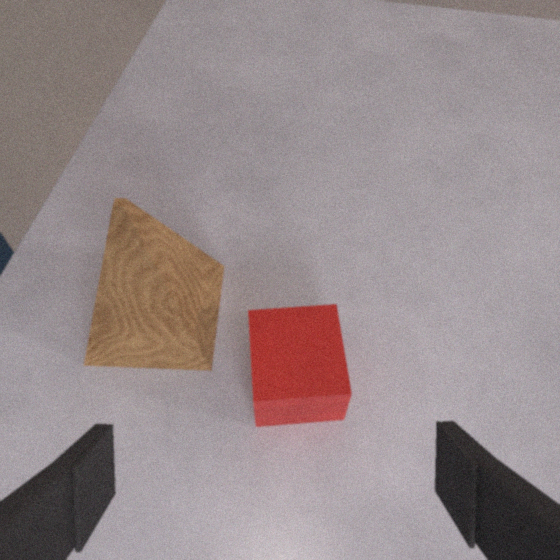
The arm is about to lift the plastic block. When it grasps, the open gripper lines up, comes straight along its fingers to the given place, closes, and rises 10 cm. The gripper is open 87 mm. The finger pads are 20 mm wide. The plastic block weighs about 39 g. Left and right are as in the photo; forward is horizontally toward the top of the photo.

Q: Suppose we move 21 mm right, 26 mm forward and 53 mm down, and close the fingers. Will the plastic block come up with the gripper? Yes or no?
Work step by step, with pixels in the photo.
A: Open fingertips: (216, 429) and (444, 427)
Their height above the table: 21 mm
Way in: clear.
Between the pads: nothing. They close 1 mm short of it.
Answer: No

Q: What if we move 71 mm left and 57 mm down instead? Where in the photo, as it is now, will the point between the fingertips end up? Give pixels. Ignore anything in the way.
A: (78, 503)

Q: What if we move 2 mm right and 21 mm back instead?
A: (281, 542)

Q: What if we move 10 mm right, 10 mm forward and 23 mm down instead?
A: (307, 446)

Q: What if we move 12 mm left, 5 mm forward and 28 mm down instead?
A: (236, 465)

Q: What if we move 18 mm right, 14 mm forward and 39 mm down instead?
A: (327, 450)

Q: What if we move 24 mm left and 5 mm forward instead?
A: (187, 438)

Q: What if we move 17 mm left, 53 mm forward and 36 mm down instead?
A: (230, 345)
